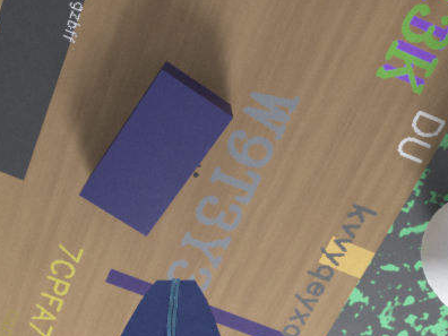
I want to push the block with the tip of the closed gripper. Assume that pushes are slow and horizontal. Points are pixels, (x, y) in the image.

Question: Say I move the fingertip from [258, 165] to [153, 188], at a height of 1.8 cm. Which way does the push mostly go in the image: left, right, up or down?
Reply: left

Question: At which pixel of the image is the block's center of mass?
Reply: [156, 148]

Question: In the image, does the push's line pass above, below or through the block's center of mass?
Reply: Below it

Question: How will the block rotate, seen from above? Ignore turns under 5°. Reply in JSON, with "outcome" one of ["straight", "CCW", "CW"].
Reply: {"outcome": "CW"}
